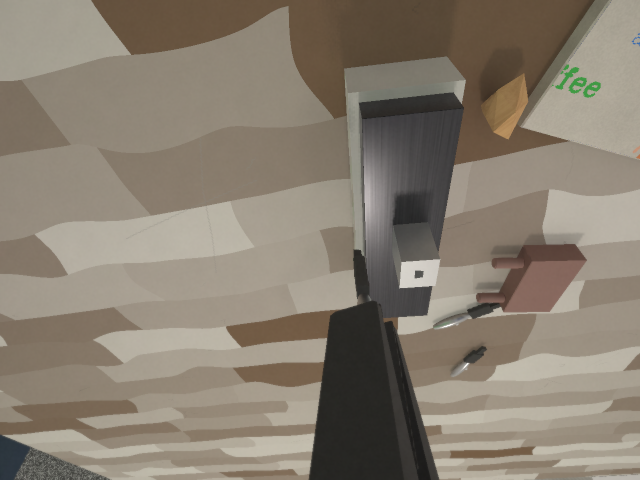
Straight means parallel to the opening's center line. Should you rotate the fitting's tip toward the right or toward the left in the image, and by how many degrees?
Toward the right, 3°

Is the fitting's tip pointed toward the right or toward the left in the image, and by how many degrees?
Toward the left, 3°

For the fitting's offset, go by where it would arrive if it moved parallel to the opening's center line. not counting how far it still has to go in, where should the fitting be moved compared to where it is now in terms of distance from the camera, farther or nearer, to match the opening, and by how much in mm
farther, 18.5 mm

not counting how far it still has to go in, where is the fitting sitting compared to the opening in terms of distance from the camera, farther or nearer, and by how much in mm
nearer, 18.5 mm

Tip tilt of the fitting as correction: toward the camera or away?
As correction, the tip should be tilted 12° toward the camera.

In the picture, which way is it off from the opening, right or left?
left

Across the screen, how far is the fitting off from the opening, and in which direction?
19.2 mm to the left
